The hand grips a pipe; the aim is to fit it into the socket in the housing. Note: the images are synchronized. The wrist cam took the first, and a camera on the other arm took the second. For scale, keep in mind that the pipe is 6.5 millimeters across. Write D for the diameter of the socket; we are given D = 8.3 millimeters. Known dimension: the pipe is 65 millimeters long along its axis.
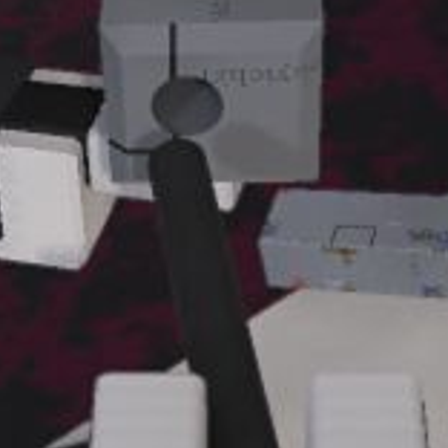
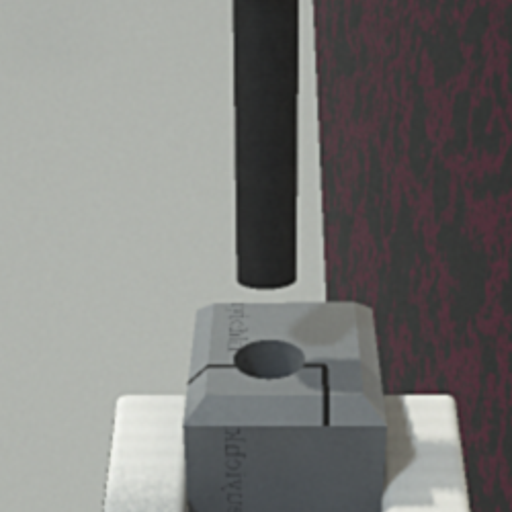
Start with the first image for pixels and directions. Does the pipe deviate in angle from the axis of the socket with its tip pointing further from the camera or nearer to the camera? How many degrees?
0°

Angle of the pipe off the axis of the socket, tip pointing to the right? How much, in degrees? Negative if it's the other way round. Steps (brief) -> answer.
Tip at [176, 163]
30 mm back along its center line: [219, 352]
If it were straight, that would be at [165, 354]
The difference has a component of 54.0 px to the right
At about 10.57 px/mm, that's 54.0 / 10.57 = 5.1 mm
Its tail end leans asin(5.1 / 30) = 10° that way, so its tip points to the left
Answer: -10

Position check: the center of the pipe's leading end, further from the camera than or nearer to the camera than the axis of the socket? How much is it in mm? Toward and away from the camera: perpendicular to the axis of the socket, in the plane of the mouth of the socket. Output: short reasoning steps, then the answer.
The first image: tip at [176, 163], socket at [187, 106]
The second image: tip at [266, 279], socket at [269, 359]
Let g be the gap along the axis, d the offset away from the first image's camera, and s the offset to the right in the first image
s ≈ -0.8 mm
In the first image it looks 6.1 mm out along the axis: 0.57 g + 0.82 d = 6.1
In the second image it looks 8.6 mm out along the axis: 0.83 g - 0.05 d + 0.55 s = 8.6
Solving: g = 10.9 mm, d = -0.1 mm
Answer: 0.1 mm nearer
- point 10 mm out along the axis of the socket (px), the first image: [184, 159]
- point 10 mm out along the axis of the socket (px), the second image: [268, 282]
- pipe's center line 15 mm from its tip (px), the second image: [266, 141]
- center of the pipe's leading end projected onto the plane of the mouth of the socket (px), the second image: [267, 362]
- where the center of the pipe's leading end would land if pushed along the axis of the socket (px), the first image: [180, 105]

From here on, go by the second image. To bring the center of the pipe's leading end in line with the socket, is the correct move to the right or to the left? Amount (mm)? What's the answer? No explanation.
0.2 mm right
